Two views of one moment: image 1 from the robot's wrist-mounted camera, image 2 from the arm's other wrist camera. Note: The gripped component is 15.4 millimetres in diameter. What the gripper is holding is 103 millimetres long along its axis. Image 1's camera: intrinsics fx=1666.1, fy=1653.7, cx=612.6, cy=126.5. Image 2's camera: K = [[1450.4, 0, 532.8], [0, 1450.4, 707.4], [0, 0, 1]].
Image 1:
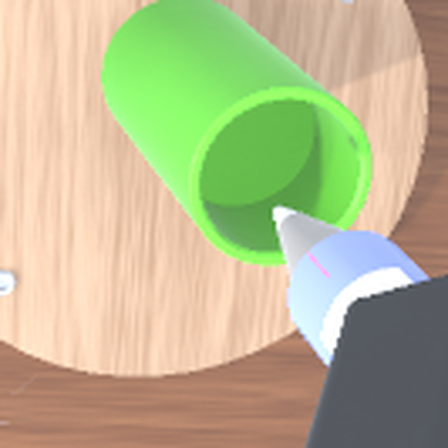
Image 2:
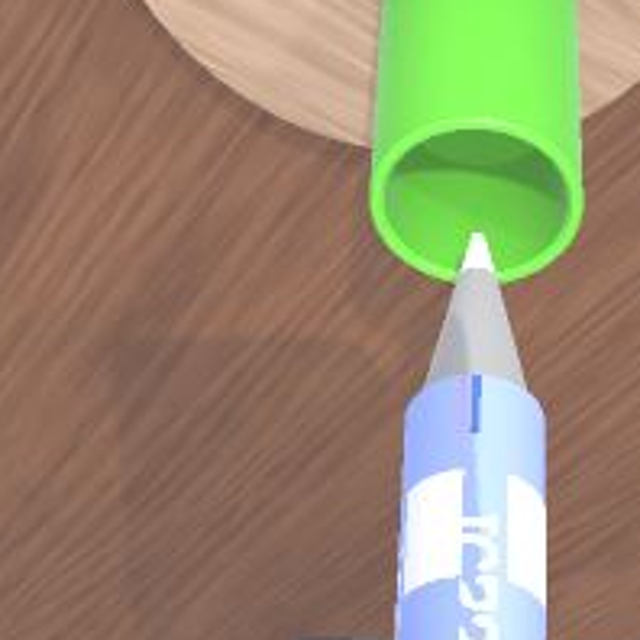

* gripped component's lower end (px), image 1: (278, 211)
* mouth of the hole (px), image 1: (283, 178)
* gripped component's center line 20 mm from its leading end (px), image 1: (326, 264)
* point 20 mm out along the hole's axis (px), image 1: (330, 226)
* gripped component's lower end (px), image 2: (478, 237)
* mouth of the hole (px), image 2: (476, 208)
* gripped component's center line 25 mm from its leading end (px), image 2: (475, 398)
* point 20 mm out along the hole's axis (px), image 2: (474, 328)
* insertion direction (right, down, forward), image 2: [-0.01, -0.88, 0.48]
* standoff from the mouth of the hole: 9 mm
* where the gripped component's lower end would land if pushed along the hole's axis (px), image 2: (479, 185)
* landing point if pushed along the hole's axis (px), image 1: (259, 190)
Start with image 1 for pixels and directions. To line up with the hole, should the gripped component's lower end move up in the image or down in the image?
up
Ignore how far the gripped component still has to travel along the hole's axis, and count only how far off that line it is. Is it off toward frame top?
No
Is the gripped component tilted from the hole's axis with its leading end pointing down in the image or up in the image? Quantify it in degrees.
0.1 degrees up
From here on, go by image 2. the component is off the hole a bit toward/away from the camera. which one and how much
toward, 4 mm
